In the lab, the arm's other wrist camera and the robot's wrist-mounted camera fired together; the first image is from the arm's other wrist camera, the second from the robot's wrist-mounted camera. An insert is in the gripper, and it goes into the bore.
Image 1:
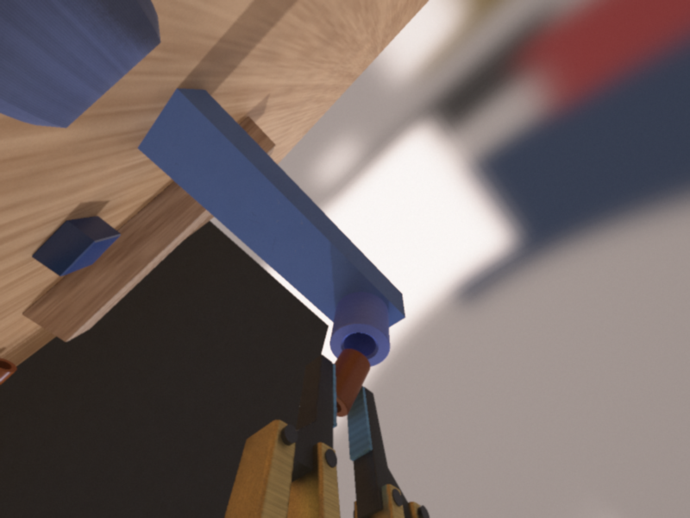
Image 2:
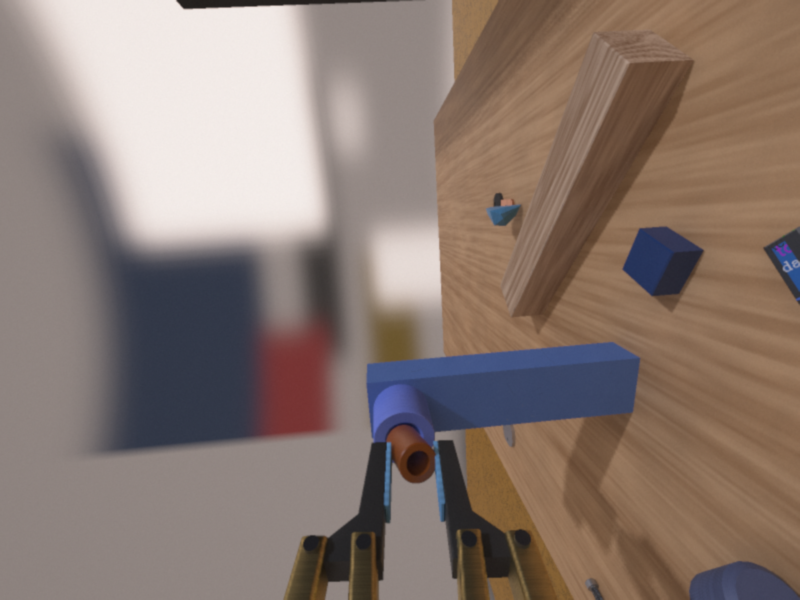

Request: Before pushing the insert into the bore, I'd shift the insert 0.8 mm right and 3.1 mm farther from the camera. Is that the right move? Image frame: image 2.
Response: No. Tilt the insert's rear end 12° left and 18° farther from the camera, pivoting on its tip. Then make that move, and slide it straight in.
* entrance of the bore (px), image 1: (359, 346)
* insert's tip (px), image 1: (355, 361)
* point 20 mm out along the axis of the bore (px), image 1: (357, 383)
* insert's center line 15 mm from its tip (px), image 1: (339, 388)
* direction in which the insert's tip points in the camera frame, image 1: [0.44, -0.48, 0.76]
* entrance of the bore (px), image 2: (404, 438)
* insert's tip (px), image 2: (403, 442)
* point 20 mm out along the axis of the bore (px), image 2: (408, 472)
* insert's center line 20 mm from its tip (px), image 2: (416, 460)
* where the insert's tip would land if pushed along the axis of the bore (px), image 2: (402, 433)
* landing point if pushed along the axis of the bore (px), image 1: (356, 351)
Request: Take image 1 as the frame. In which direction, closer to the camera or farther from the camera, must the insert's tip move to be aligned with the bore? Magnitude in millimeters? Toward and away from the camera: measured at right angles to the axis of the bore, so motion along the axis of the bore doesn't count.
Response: closer, 2.8 mm
